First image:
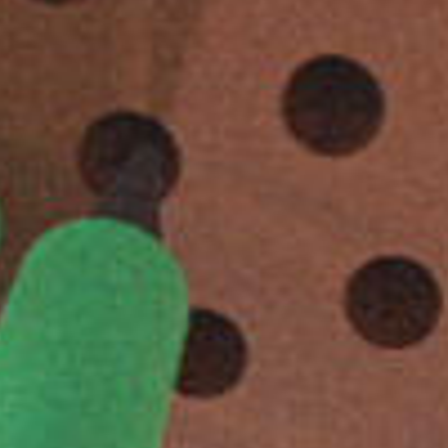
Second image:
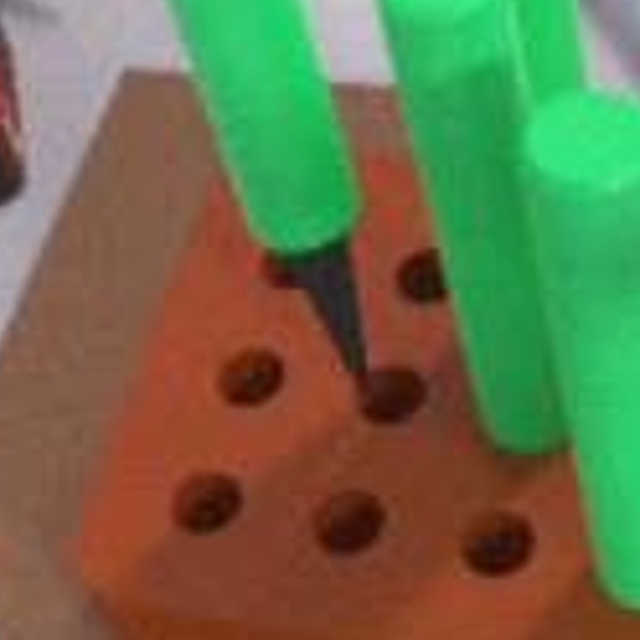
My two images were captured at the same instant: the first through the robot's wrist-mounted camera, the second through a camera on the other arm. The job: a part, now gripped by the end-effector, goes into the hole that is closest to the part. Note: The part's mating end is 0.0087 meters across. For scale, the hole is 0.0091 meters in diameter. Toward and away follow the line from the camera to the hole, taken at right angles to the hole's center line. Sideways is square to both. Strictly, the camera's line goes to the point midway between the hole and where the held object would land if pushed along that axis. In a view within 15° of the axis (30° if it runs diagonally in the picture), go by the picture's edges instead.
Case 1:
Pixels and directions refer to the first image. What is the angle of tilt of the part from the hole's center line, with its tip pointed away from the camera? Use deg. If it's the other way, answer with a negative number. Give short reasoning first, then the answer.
Tip at [149, 152]
50 mm back along its center line: [76, 386]
If it were straight, that would be at [71, 382]
The difference has a component of 1.9 px further from the camera
At about 13.56 px/mm, that's 1.9 / 13.56 = 0.1 mm
Its tail end leans asin(0.1 / 50) = 0° that way
Final answer: 0
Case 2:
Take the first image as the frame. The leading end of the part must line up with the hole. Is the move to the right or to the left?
left
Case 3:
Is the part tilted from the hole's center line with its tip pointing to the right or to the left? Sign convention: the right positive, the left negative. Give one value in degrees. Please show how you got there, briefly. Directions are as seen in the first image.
Tip at [149, 152]
50 mm back along its center line: [76, 386]
If it were straight, that would be at [71, 382]
The difference has a component of 5.6 px to the right
At about 15.3 px/mm, that's 5.6 / 15.3 = 0.4 mm
Its tail end leans asin(0.4 / 50) = 0° that way
Final answer: 0
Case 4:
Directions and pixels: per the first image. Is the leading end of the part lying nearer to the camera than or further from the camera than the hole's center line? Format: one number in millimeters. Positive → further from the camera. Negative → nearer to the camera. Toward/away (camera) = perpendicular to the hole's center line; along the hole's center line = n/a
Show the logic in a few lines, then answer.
The first image: tip at [149, 152], hole at [129, 161]
The second image: tip at [364, 386], hole at [389, 394]
Let g be the gap along the axis, d the offset away from the first image's camera, and s the offset to the right in the first image
s ≈ 1.3 mm
In the first image it looks -1.3 mm out along the axis: 0.33 g + 0.94 d - 0.01 s = -1.3
In the second image it looks 1.9 mm out along the axis: 0.59 g + 0.3 d + 0.75 s = 1.9
Solving: g = 2.8 mm, d = -2.3 mm
Final answer: -2.3
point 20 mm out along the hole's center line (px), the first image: [101, 239]
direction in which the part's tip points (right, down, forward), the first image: [-0.05, -0.53, 0.85]
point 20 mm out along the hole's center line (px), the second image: [357, 297]
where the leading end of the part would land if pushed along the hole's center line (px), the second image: [368, 399]
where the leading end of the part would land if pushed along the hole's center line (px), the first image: [152, 143]
